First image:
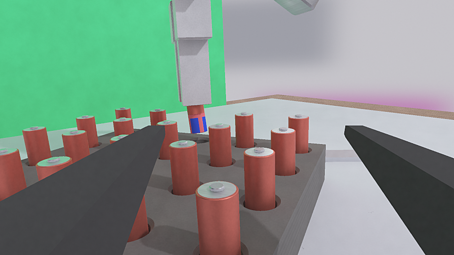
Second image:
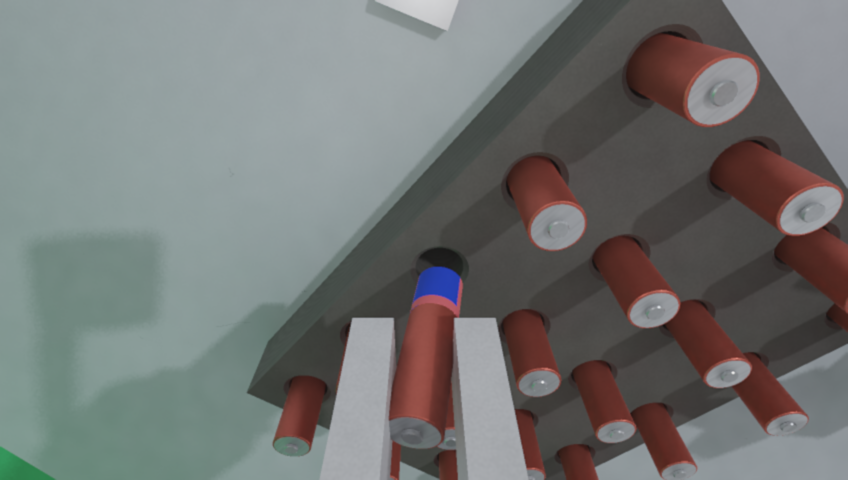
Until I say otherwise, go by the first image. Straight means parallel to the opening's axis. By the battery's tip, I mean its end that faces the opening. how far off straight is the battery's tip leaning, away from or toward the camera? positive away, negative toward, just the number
-8°
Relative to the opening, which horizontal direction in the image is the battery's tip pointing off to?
Right
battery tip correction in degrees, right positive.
-5
